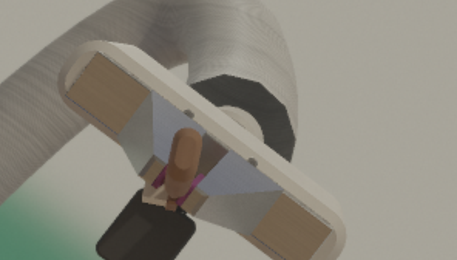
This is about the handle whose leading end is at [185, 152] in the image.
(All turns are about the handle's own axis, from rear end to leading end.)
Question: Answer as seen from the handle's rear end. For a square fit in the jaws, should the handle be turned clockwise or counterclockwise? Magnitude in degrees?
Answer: Counterclockwise, 25.7°
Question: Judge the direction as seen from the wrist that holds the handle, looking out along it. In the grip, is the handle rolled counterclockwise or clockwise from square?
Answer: Clockwise
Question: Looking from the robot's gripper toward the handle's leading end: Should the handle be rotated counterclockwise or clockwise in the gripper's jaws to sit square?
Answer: Counterclockwise
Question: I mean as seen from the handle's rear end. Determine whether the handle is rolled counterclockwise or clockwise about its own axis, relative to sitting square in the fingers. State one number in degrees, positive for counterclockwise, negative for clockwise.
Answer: -25.7
